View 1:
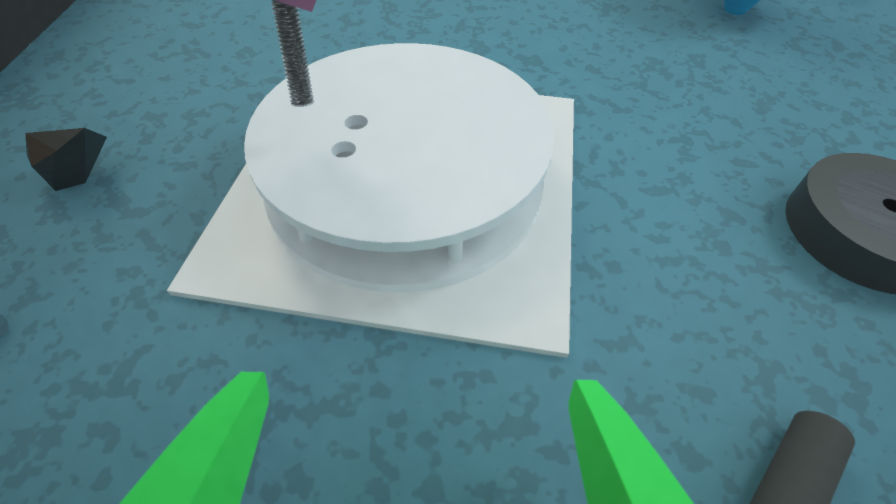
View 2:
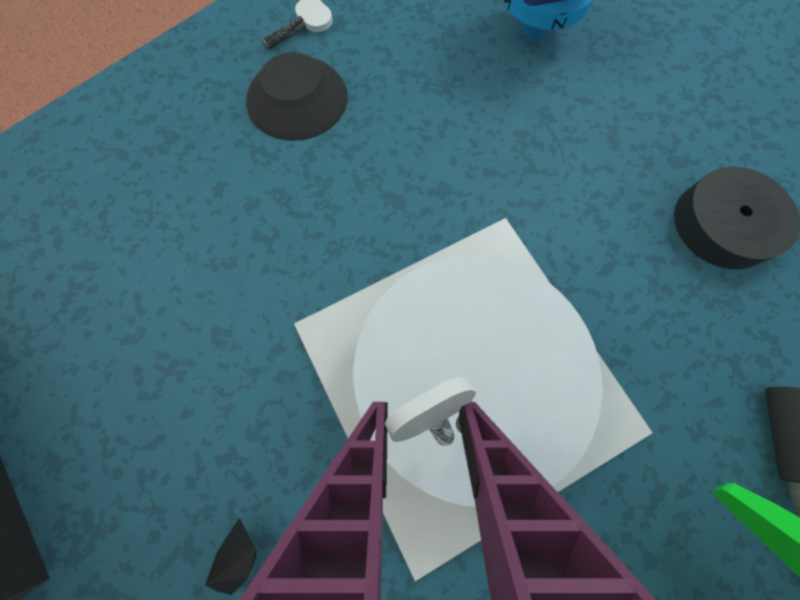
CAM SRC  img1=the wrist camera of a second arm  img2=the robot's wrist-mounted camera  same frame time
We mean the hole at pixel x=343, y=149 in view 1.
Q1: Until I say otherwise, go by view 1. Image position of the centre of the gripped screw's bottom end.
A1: (302, 103)
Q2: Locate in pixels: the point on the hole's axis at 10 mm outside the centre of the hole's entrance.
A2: (339, 126)
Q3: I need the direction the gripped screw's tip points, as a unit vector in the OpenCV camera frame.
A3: [0.02, 0.84, 0.55]
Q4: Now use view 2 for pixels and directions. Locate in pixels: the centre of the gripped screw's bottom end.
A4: (444, 436)
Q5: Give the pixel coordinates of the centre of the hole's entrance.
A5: (465, 424)
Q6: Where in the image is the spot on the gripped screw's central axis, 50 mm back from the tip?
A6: (427, 403)
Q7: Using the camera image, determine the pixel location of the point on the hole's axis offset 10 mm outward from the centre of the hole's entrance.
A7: (469, 424)
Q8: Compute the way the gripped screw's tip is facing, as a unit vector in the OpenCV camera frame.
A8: [0.21, 0.48, 0.85]
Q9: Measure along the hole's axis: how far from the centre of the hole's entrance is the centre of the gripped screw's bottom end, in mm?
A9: 16.7 mm
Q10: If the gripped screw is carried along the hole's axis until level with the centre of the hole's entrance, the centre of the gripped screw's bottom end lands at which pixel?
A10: (440, 434)
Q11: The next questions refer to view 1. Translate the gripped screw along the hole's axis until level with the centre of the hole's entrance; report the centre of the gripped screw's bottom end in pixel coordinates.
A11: (312, 142)
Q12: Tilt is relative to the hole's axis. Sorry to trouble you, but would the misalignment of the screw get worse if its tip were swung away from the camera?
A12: No
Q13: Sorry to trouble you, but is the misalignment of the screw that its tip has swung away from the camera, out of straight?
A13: No
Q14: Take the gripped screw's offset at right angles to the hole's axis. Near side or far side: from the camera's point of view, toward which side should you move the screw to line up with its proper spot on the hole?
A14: Near side
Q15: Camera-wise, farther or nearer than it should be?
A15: Farther
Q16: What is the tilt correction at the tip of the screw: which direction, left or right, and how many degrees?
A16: Right, 3.4°
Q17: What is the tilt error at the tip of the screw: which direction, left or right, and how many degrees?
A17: Left, 3.4°
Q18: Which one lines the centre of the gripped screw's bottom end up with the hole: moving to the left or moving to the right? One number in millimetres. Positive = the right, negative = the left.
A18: +10.1
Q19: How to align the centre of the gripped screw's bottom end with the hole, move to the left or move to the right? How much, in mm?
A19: Right, 10.1 mm
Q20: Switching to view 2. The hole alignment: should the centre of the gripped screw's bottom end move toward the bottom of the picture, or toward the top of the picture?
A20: Up
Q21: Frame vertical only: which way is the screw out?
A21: Toward the bottom
